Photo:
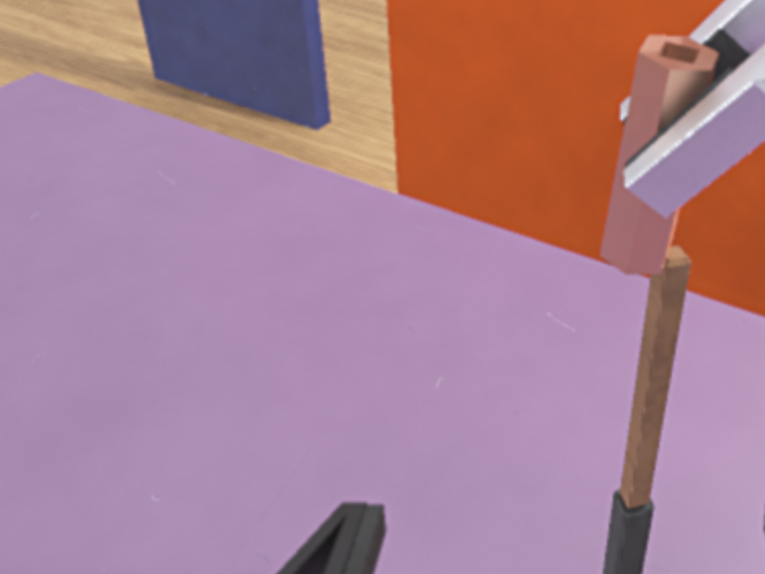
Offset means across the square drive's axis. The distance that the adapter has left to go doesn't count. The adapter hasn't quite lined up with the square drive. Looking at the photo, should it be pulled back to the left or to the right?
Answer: It should be pulled back to the right.

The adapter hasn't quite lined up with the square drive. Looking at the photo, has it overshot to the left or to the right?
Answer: It has overshot to the left.

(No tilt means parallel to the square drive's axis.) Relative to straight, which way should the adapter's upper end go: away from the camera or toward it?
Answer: Its upper end should go away from the camera.

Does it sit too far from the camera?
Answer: No.

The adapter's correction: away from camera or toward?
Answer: Away from the camera.

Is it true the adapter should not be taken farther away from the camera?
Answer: No

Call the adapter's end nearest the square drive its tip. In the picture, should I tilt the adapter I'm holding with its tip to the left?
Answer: No

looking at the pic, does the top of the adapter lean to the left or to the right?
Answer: right

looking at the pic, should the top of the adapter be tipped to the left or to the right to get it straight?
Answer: left
